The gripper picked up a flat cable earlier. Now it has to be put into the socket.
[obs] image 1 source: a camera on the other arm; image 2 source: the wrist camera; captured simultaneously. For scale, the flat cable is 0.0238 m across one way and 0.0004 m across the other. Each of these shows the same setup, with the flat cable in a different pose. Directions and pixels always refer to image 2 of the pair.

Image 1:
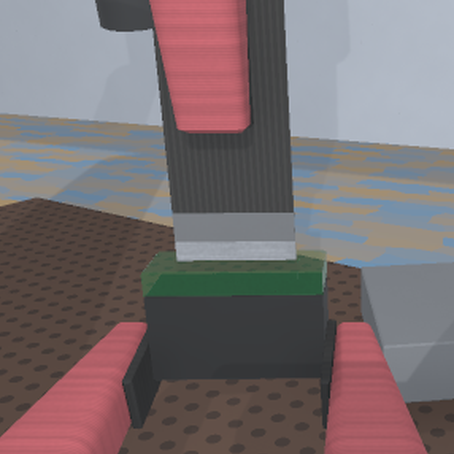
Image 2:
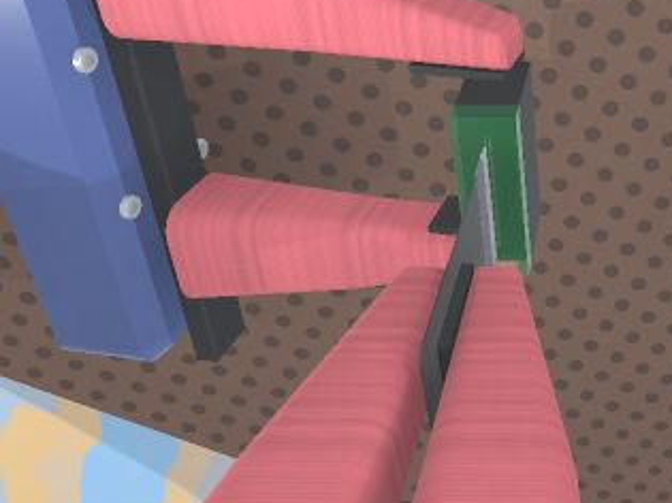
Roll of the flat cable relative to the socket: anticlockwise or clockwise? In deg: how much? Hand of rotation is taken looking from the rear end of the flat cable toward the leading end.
0 deg
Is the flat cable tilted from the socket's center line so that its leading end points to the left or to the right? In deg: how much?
0 deg
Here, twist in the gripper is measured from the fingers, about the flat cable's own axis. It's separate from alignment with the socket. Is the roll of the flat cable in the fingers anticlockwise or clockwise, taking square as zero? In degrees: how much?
0 deg
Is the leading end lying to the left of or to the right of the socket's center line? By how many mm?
0.0 mm
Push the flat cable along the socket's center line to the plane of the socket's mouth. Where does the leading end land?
[490, 202]

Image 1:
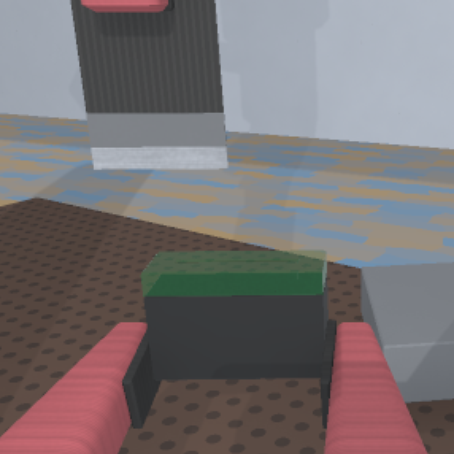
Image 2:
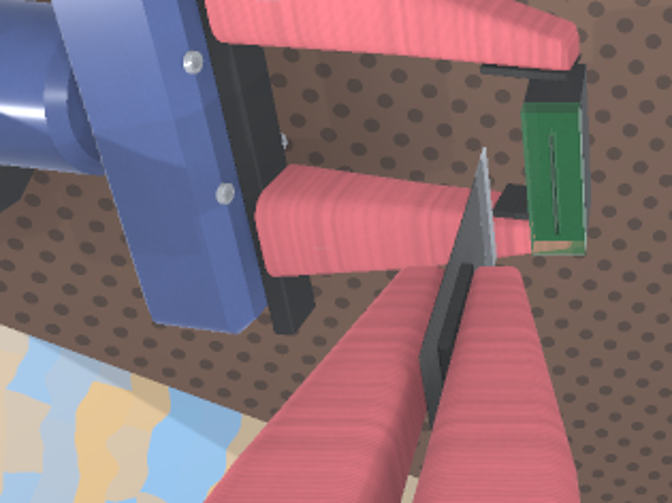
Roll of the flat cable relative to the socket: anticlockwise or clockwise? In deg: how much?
0 deg
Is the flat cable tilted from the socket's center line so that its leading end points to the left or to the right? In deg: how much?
0 deg
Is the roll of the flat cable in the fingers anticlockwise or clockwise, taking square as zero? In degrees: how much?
0 deg
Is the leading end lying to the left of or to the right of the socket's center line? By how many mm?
Left, 11.4 mm
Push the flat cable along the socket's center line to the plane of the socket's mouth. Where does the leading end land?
[506, 145]
